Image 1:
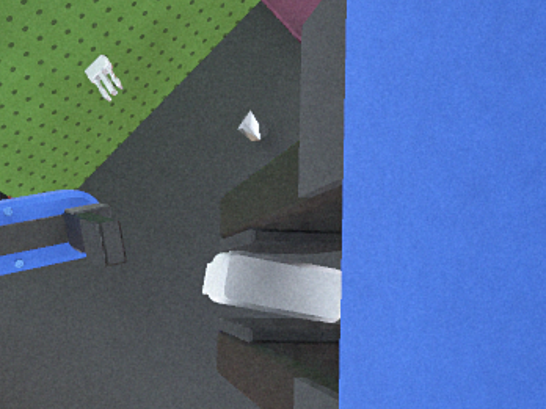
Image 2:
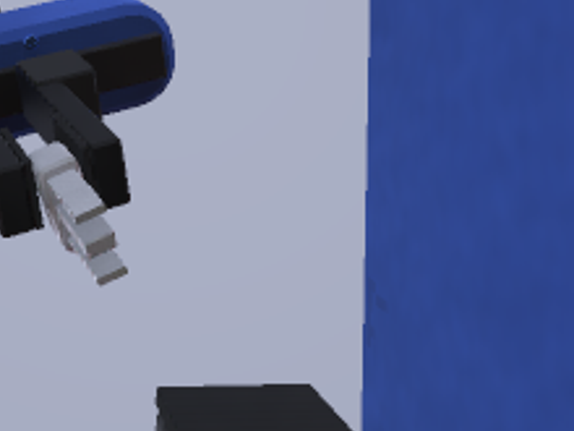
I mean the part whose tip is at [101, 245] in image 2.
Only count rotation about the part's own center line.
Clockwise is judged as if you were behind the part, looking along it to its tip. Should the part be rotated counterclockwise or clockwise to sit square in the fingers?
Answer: counterclockwise
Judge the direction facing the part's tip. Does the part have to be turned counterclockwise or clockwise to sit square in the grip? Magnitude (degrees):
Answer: clockwise, 9 degrees
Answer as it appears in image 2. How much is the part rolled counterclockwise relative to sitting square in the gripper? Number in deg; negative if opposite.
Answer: 9
